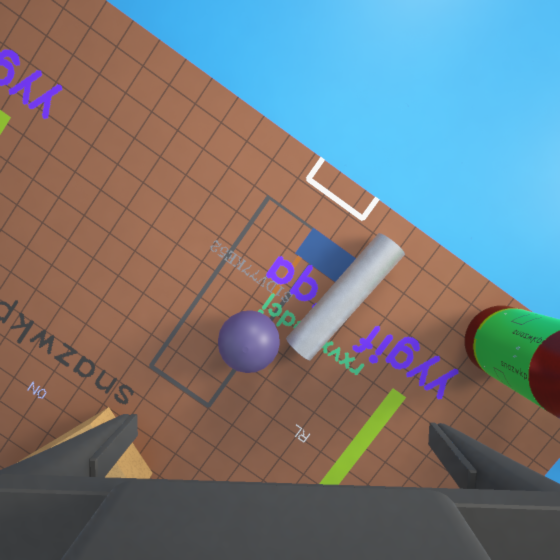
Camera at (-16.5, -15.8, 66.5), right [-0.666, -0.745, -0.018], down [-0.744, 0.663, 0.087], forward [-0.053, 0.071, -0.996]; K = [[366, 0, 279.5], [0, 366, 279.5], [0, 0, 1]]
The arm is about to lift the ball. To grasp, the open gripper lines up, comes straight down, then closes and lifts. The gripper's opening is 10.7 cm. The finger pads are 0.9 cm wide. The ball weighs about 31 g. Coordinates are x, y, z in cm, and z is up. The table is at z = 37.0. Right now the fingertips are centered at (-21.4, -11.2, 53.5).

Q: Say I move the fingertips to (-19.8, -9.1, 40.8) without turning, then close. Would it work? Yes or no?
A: No

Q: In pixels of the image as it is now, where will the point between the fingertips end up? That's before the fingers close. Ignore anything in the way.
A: (247, 344)

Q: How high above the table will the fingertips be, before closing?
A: 3.8 cm
